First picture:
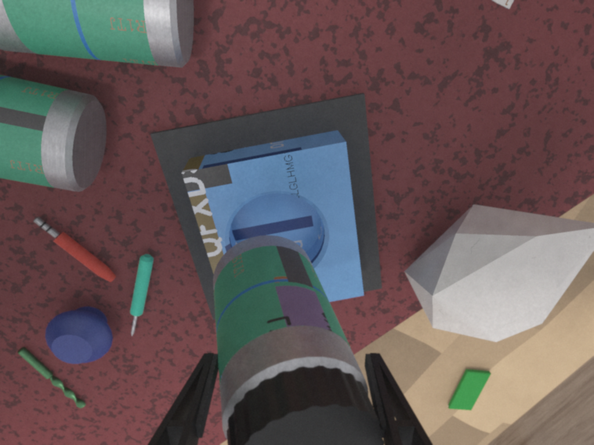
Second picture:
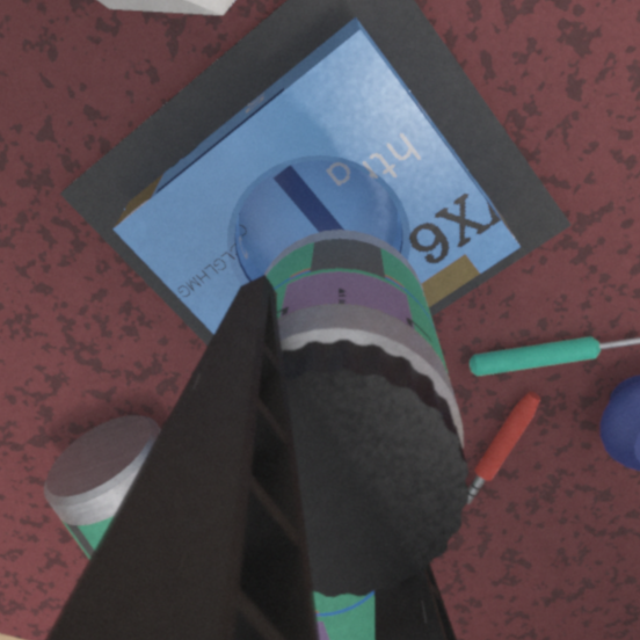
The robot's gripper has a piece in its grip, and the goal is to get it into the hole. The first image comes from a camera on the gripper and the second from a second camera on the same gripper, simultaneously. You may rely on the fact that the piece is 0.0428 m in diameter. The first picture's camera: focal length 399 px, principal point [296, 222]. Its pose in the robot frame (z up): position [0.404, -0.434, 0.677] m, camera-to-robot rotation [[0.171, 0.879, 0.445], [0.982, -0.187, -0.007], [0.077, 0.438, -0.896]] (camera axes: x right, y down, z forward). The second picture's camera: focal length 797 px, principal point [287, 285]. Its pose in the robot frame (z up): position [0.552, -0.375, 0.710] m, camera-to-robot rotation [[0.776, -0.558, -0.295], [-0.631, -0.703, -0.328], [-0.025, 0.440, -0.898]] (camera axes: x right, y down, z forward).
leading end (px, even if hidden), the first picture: [263, 276]
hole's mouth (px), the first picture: [277, 239]
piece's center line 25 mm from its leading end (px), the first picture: [272, 313]
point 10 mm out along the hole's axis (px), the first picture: [278, 249]
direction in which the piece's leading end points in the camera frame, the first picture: [-0.22, -0.46, 0.86]
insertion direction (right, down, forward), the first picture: [-0.08, -0.44, 0.90]
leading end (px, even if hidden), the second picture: [340, 309]
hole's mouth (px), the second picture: [318, 244]
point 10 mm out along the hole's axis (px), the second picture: [318, 258]
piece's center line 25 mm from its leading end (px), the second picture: [339, 347]
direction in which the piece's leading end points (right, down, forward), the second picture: [0.07, -0.31, 0.95]
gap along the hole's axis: 29 mm
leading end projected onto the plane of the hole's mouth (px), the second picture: [336, 261]
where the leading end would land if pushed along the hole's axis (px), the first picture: [263, 243]

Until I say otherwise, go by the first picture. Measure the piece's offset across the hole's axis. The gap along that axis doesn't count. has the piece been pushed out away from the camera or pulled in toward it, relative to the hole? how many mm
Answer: pushed out away from the camera, 2 mm

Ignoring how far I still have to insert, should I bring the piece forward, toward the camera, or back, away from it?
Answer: I should bring it forward.

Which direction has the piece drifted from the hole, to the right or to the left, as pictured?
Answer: It has drifted to the left.

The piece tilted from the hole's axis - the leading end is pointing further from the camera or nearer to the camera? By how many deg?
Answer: 1.8° nearer

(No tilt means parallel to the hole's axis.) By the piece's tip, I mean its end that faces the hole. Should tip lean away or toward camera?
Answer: away

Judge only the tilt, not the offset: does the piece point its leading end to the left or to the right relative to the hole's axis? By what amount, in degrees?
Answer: 8.2° left

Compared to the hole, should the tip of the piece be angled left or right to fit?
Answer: Right.

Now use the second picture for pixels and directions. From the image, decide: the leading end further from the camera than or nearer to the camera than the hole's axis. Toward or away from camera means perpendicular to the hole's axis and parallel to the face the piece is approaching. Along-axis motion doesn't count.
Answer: further

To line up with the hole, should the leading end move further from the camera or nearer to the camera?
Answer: nearer

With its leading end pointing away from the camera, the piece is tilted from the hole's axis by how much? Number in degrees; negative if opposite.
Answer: 8.2

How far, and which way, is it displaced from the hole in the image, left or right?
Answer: 5 mm right

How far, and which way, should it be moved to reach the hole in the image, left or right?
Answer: 5 mm left
